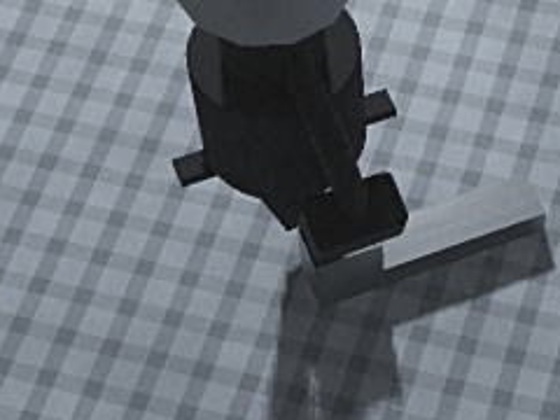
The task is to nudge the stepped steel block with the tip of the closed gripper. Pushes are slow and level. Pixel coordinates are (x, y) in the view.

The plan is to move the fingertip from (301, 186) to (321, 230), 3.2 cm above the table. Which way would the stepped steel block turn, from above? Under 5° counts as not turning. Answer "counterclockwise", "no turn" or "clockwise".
counterclockwise

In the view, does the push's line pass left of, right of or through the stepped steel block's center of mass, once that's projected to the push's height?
Left of it

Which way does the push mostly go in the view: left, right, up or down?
down
